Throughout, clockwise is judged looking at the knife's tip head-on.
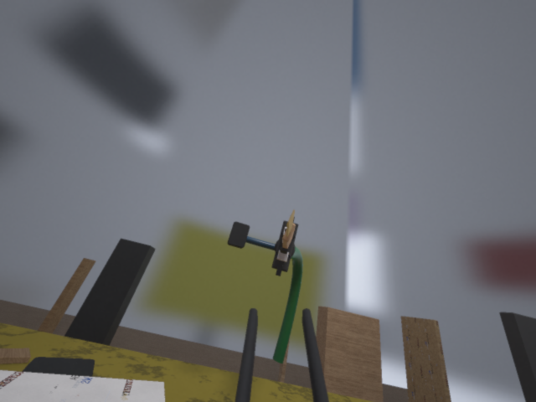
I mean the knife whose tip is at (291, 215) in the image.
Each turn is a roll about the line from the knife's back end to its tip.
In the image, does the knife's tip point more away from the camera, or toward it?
Toward
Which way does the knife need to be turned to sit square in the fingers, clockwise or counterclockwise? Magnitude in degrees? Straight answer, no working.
11 deg counterclockwise
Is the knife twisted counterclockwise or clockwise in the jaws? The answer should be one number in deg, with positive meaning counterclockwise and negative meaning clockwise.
-11
